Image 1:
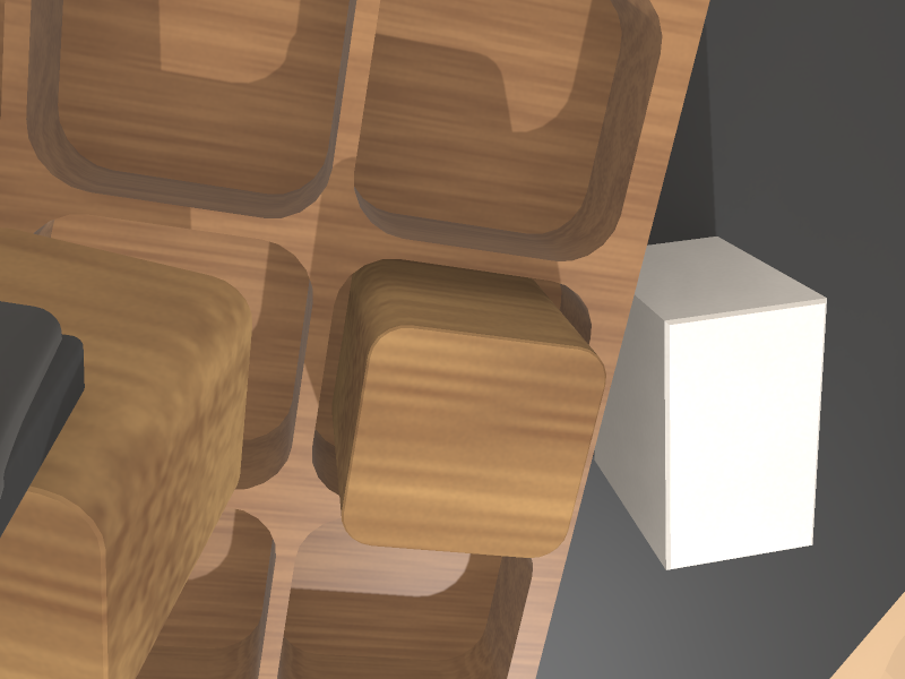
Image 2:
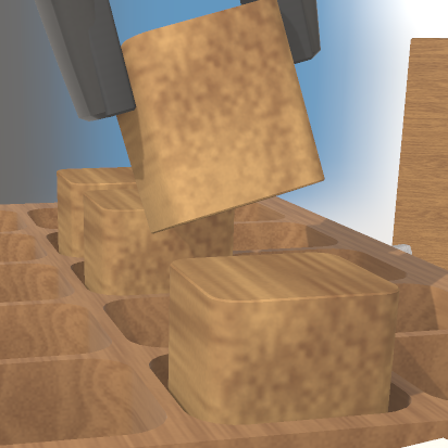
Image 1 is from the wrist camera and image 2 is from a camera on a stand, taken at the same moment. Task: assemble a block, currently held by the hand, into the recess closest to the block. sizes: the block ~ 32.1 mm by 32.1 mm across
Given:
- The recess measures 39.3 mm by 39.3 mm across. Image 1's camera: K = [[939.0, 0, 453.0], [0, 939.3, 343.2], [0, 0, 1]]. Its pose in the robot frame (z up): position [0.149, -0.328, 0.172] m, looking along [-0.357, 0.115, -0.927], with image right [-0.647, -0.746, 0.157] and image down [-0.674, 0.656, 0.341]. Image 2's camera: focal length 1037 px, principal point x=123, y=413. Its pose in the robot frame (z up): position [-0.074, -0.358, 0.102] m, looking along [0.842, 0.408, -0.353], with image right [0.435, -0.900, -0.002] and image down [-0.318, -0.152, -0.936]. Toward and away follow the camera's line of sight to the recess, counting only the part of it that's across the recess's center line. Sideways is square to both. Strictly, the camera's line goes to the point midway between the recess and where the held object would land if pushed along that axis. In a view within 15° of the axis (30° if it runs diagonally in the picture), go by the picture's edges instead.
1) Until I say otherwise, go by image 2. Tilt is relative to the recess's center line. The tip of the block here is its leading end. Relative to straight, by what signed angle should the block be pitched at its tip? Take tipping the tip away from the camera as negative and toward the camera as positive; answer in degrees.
-10°
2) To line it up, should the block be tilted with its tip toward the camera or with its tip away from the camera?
Tilt it 10° with its tip away from the camera.
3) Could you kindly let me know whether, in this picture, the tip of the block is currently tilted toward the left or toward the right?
The tip is tilted toward the right.
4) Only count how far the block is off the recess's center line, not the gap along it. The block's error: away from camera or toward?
Away from the camera.
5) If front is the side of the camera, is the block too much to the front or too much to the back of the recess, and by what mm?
Too much to the back, 5.4 mm.
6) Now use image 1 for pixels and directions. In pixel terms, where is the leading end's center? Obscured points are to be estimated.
x=114, y=371
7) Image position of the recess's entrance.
x=163, y=360
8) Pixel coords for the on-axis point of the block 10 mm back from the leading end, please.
x=73, y=420
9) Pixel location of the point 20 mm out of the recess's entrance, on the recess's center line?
x=142, y=419
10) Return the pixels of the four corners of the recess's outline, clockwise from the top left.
x=22, y=205, x=320, y=247, x=285, y=494, x=11, y=470
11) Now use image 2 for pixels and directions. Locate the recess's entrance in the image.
x=204, y=317
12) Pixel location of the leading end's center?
x=234, y=208
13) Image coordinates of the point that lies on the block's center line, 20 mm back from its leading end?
x=207, y=114
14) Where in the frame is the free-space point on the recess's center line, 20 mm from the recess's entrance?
x=206, y=224
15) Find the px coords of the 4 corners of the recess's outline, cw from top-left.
x=96, y=300, x=260, y=291, x=327, y=337, x=135, y=350
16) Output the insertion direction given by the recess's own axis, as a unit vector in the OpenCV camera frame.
[0.00, 0.94, 0.35]
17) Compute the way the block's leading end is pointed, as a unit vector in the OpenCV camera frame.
[0.29, 0.94, 0.15]
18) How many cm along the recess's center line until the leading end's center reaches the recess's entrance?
2.24 cm
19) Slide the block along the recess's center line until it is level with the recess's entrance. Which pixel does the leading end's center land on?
x=230, y=311
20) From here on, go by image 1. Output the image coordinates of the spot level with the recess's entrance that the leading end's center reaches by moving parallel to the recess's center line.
x=143, y=312
